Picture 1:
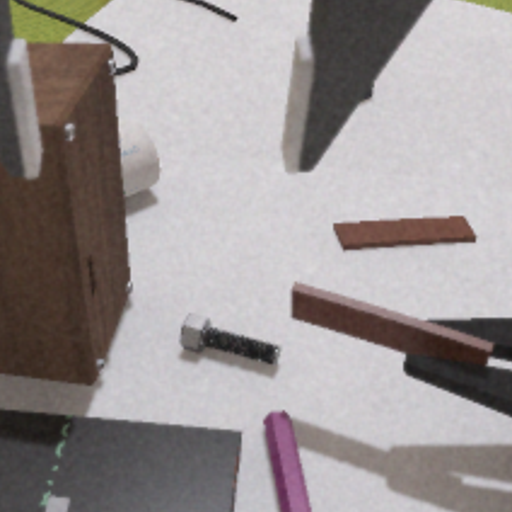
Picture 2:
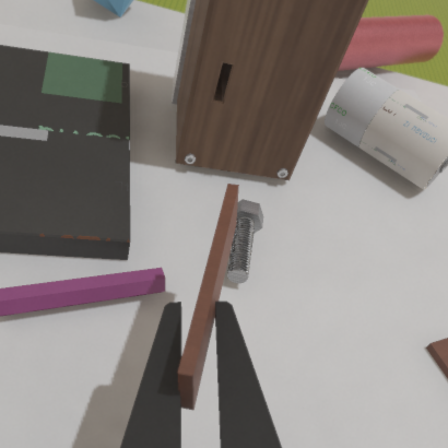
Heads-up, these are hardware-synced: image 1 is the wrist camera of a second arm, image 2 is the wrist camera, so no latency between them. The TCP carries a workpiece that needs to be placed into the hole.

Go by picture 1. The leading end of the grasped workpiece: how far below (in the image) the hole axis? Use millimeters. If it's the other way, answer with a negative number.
-0.1
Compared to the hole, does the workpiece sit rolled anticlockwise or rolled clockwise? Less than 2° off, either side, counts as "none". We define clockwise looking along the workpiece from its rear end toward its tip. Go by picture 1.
anticlockwise
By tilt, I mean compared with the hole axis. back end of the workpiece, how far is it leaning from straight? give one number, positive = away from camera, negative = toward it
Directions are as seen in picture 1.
-10.1°
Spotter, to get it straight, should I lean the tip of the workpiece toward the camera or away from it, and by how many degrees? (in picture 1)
Toward the camera, 10.1°
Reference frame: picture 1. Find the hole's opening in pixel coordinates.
(92, 275)
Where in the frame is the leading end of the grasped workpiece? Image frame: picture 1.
(293, 300)
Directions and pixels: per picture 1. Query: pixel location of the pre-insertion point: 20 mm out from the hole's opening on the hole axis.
(151, 281)
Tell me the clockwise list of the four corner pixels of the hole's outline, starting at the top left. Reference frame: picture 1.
(91, 253), (96, 289), (93, 296), (88, 260)
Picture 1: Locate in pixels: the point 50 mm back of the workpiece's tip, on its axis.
(445, 347)
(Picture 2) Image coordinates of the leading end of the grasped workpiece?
(232, 204)
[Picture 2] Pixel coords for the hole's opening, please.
(222, 83)
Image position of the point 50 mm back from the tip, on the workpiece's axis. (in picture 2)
(198, 341)
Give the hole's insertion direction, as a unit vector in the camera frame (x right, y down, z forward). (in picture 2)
[-0.03, -0.78, 0.62]
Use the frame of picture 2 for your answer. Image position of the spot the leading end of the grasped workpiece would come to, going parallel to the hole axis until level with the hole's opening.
(222, 83)
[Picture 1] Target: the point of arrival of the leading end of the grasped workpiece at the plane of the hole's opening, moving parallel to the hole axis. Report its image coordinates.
(92, 274)
